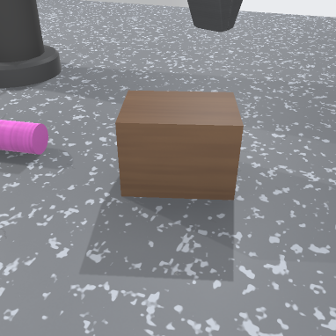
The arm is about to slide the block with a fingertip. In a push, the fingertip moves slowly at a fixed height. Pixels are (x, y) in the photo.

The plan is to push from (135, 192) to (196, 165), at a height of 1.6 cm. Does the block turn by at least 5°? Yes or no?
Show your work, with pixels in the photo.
In the photo, it goes mostly right.
The center of mass is at (178, 142). Projected to the push's height, it's at (178, 152).
The push's line passes below the center of mass.
Pushing right, below the center of mass, turns it counterclockwise.
Answer: Yes
